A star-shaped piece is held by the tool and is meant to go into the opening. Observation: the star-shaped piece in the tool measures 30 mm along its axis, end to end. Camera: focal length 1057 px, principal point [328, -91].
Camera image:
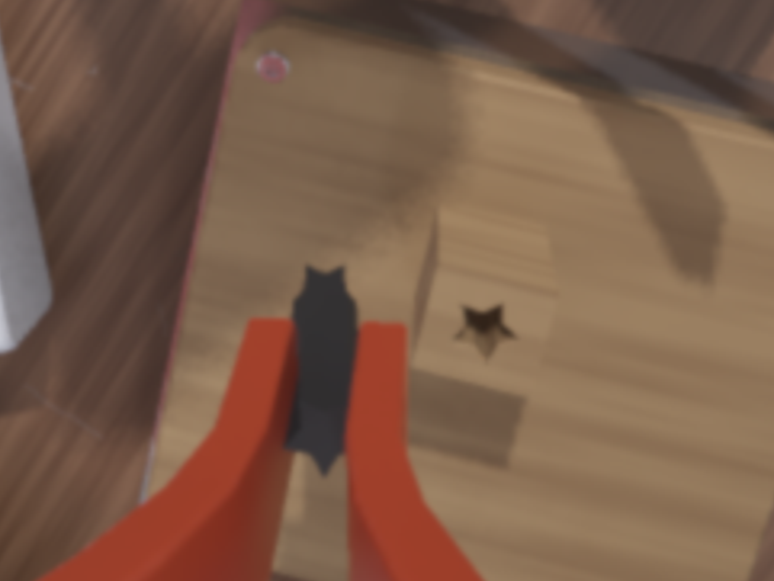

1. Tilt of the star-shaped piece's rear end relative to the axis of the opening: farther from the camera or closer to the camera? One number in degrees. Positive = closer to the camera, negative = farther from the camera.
7
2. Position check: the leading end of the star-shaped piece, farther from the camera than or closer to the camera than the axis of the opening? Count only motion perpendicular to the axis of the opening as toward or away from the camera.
closer
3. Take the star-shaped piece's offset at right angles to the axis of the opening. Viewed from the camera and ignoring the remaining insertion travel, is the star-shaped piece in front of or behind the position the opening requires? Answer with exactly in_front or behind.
in_front
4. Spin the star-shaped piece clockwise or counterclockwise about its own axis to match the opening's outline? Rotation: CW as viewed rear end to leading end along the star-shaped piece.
counterclockwise
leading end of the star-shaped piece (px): [324, 290]
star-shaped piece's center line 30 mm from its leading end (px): [324, 434]
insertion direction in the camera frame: [0.11, -0.18, 0.98]
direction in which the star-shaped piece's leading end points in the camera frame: [0.00, -0.07, 1.00]
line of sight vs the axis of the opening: 32°
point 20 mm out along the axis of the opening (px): [492, 443]
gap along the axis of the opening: 0.0036 m
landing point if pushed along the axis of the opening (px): [328, 274]
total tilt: 9°
